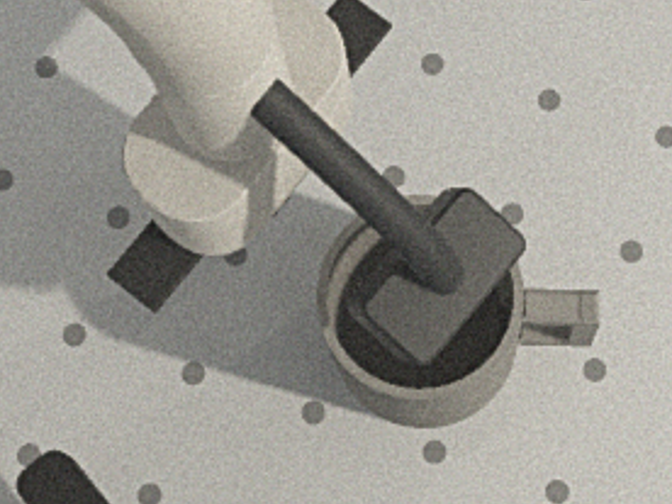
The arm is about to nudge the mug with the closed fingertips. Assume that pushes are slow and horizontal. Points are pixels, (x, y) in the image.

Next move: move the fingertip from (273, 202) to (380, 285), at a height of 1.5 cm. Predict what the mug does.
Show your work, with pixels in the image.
In the image, it goes mostly right.
The center of mass is at (439, 319). Projected to the push's height, it's at (440, 329).
The push's line passes through the center of mass.
Pushing right, through the center of mass, slides it with almost no turn.
Answer: It slides along with almost no turn.
